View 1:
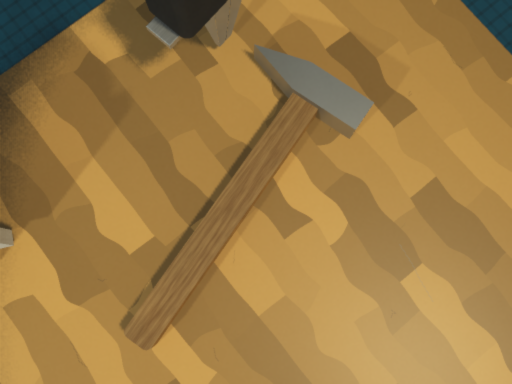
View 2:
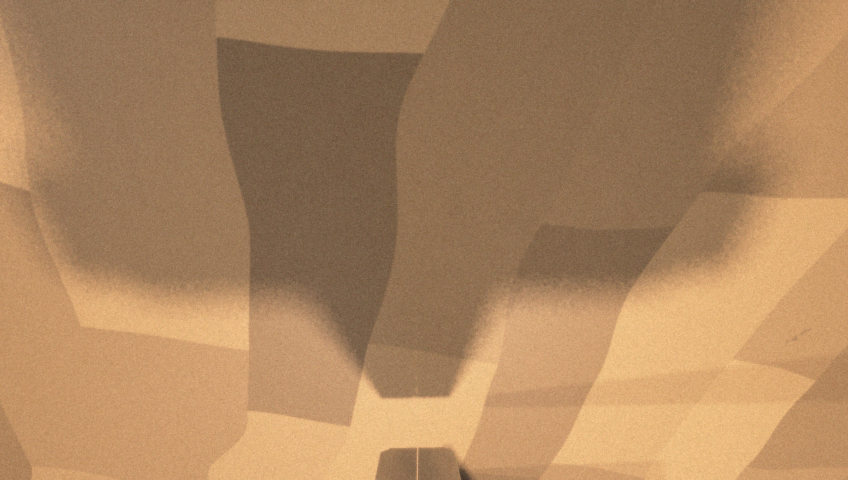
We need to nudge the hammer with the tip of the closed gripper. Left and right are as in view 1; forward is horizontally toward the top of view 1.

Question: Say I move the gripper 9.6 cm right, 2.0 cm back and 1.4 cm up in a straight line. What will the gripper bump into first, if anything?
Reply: The hammer
